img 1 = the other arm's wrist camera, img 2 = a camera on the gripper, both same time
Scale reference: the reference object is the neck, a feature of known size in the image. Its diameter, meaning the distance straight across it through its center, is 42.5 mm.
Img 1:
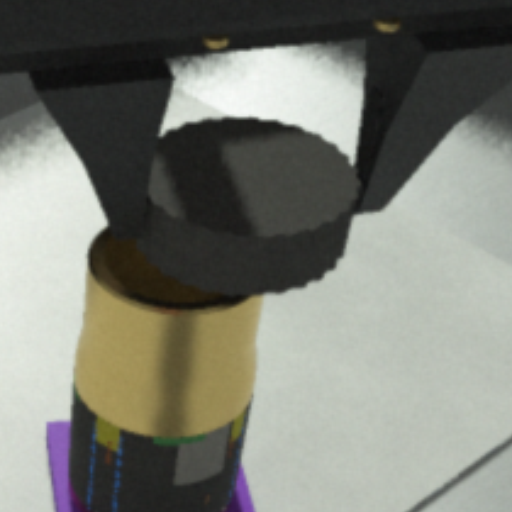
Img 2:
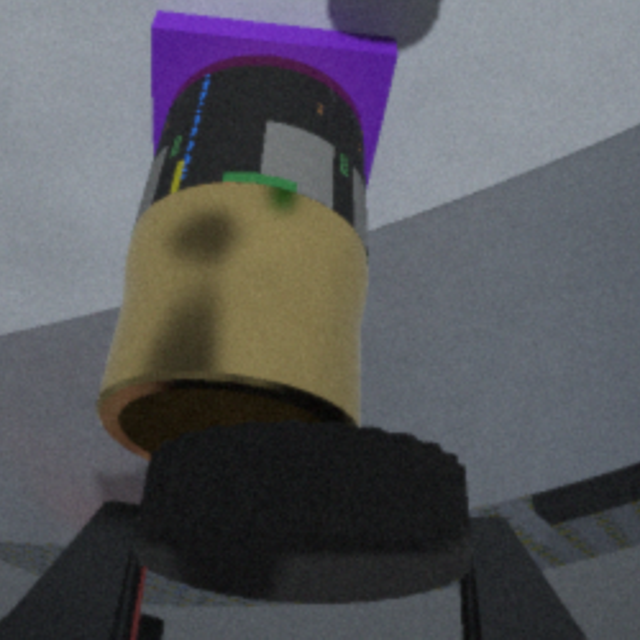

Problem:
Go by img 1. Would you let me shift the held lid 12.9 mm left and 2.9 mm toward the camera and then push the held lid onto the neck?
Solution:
Yes. It's already straight, so go ahead.
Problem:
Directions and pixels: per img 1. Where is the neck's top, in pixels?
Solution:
[177, 256]
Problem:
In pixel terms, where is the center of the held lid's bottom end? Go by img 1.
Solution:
[237, 231]
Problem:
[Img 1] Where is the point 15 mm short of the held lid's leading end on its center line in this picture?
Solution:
[246, 174]
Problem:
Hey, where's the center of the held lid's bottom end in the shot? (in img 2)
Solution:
[306, 484]
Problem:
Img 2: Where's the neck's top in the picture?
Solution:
[226, 438]
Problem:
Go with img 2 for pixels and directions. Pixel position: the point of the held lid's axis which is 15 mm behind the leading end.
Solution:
[301, 572]
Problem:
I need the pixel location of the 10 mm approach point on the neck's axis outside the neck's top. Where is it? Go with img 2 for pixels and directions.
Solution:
[219, 494]
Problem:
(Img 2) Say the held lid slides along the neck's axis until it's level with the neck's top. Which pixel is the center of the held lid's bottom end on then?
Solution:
[308, 448]
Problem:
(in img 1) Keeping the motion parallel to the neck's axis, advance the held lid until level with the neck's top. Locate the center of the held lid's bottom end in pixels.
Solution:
[234, 255]
